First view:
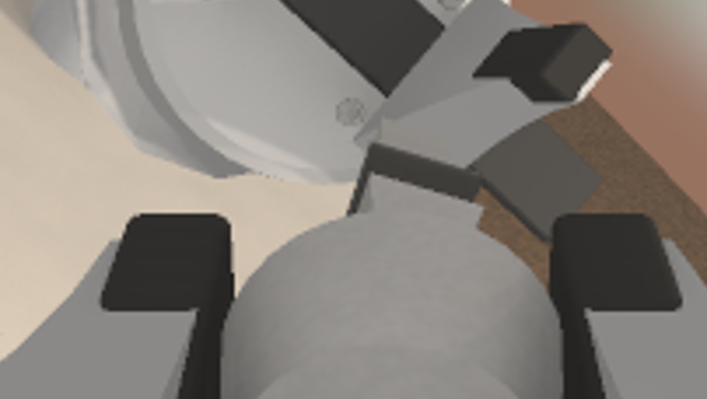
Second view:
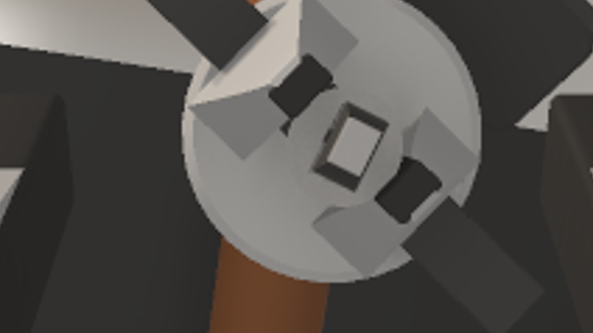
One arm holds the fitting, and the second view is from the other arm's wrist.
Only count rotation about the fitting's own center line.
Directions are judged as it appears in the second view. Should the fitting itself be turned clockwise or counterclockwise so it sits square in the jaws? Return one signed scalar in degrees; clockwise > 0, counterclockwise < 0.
17

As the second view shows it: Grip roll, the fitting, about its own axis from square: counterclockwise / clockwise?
counterclockwise

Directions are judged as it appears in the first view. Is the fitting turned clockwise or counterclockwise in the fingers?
clockwise
